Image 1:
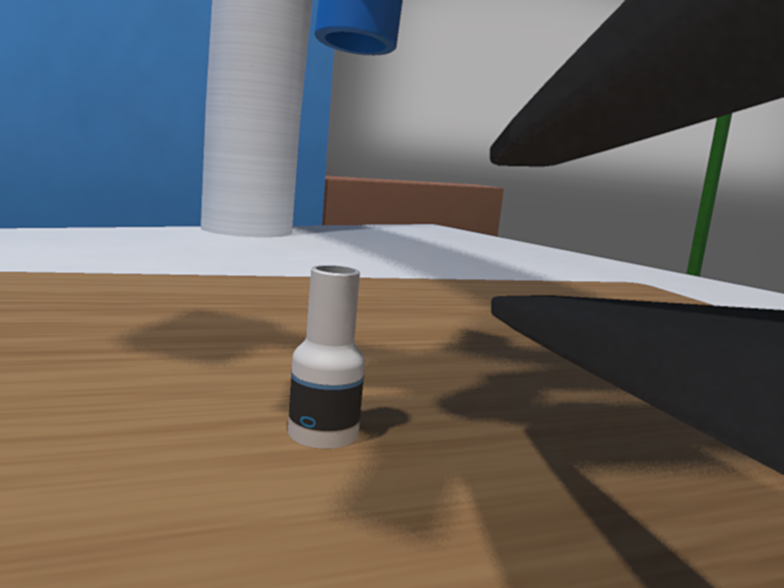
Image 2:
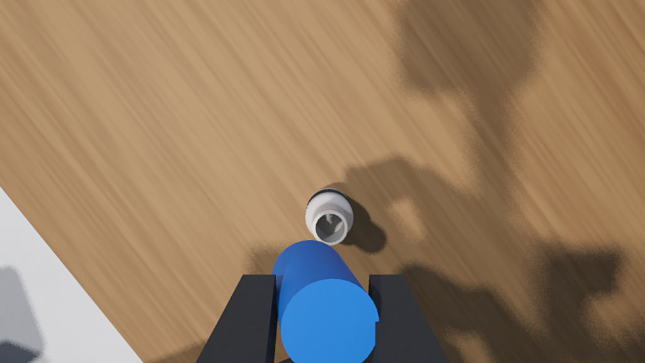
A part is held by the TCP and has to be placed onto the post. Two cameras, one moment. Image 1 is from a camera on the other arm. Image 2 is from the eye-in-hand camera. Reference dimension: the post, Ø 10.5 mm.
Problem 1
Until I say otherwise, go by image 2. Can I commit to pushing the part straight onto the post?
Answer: No. Tilt the part's back end 8 degrees to the left, pivoting on its leading end. Shift the part 5.0 mm to the right and 2.4 mm toward the top of the picture. Then push it straight on.
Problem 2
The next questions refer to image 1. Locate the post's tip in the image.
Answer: x=335, y=269
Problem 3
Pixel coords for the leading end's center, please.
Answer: x=355, y=42
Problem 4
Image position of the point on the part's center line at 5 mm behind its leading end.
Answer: x=358, y=15
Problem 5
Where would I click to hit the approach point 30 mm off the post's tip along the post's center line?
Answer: x=346, y=125
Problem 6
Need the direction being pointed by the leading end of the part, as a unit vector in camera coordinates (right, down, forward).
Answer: [-0.13, 0.99, 0.07]
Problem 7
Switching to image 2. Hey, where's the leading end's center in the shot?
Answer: x=308, y=276
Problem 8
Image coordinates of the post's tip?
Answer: x=330, y=228
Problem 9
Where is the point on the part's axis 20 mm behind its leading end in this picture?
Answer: x=321, y=306
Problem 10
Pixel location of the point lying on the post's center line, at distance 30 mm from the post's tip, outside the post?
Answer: x=331, y=250
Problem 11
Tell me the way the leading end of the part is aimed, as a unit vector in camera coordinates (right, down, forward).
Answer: [-0.14, -0.10, 0.99]
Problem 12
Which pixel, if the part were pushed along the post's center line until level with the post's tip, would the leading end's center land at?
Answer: x=312, y=236
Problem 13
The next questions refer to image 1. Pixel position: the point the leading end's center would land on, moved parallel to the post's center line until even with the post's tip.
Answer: x=337, y=274
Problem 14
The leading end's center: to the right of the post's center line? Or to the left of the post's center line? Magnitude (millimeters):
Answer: 0.5 mm right
